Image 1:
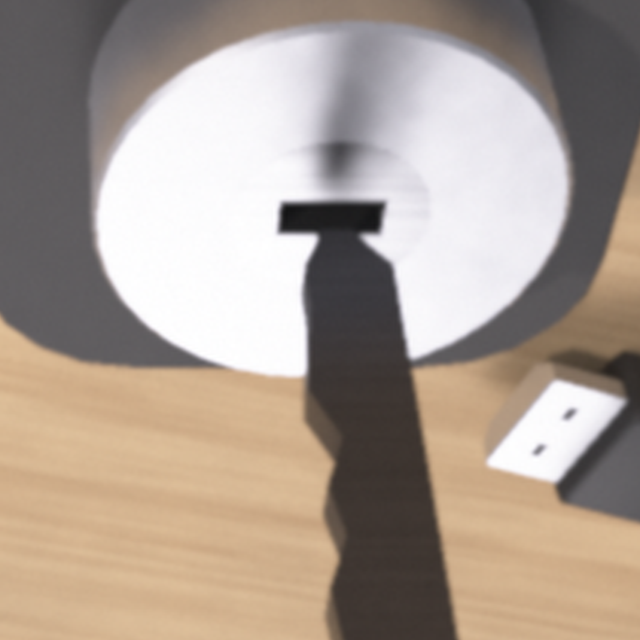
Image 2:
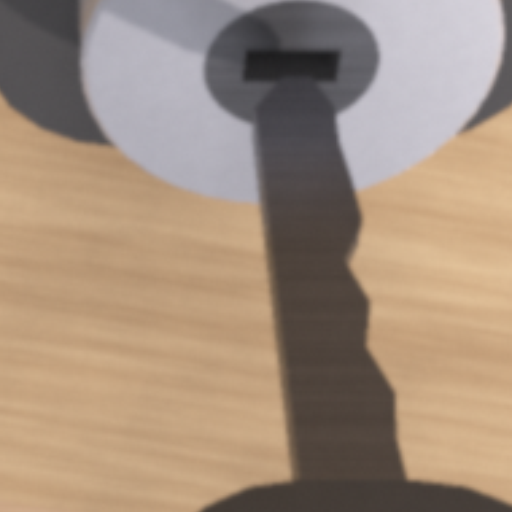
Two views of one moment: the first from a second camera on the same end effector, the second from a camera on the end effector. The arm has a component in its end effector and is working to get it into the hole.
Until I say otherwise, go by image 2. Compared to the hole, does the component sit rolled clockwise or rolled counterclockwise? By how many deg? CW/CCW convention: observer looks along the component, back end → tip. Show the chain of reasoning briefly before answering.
Across its tip, its midline runs from (281, 89) to (308, 89)
Matched to the hole, that would run from (281, 89) to (308, 89)
So it's rolled about 0°
Final answer: 0 degrees
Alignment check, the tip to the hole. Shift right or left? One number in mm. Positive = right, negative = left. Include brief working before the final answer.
Tip at (294, 89), hole at (291, 65)
Gap along the axis ≈ 2.4 mm
Pushed straight in, it lands at (291, 65)
Its miss has a component of 0.1 px right
Scale that way ≈ 14.55 px/mm
Offset = 0.1 / 14.55 = 0.0 mm
Final answer: 0.0
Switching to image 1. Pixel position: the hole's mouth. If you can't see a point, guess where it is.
(330, 217)
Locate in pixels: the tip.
(334, 244)
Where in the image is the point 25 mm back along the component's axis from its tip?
(382, 576)
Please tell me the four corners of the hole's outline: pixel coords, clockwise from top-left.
(278, 199), (387, 199), (381, 235), (274, 235)
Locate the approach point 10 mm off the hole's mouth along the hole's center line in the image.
(347, 335)
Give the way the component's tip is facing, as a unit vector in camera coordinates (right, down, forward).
[0.00, -0.73, 0.68]
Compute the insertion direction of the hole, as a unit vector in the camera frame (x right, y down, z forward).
[0.00, -0.73, 0.68]
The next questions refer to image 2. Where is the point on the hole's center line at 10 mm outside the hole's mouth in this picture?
(306, 169)
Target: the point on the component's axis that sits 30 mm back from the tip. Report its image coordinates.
(346, 452)
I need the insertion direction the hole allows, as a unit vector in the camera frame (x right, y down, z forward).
[0.00, -0.73, 0.68]
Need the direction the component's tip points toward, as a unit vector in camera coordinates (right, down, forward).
[0.00, -0.73, 0.68]
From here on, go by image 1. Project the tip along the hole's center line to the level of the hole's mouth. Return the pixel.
(330, 217)
